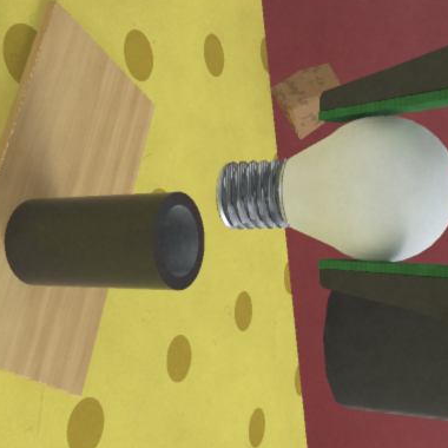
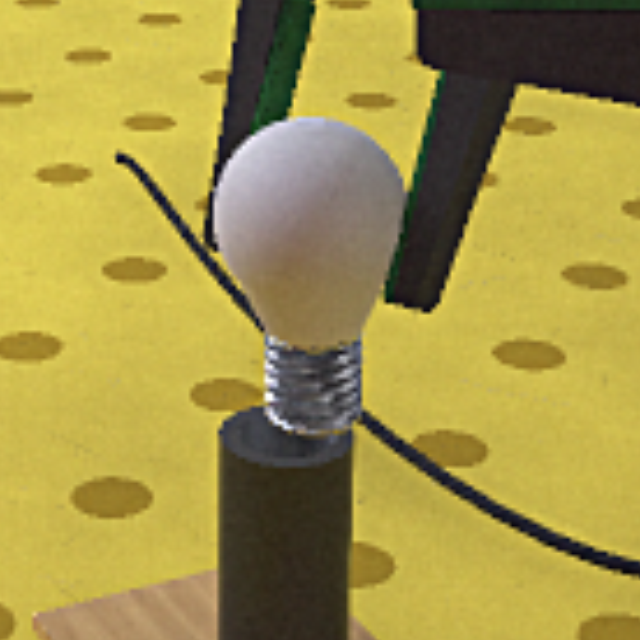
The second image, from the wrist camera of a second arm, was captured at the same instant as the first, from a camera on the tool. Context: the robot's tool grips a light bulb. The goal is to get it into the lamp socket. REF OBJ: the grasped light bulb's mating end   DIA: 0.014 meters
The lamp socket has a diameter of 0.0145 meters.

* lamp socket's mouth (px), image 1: (180,240)
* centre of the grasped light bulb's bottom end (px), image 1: (228,195)
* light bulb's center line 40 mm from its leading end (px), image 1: (434,187)
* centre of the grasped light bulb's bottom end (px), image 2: (314,413)
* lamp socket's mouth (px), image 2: (286,434)
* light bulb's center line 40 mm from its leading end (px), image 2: (310,151)
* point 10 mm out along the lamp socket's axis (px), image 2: (287,371)
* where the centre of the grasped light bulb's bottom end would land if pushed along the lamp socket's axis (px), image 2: (313,467)
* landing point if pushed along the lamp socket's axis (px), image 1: (193,197)

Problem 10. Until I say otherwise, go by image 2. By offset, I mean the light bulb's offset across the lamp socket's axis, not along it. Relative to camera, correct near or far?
Far

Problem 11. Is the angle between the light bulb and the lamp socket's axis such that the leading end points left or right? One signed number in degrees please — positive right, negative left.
2

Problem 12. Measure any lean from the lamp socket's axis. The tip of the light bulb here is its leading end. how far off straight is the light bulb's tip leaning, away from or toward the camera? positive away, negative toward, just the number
+3°

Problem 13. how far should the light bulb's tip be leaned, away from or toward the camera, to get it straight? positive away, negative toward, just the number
-3°
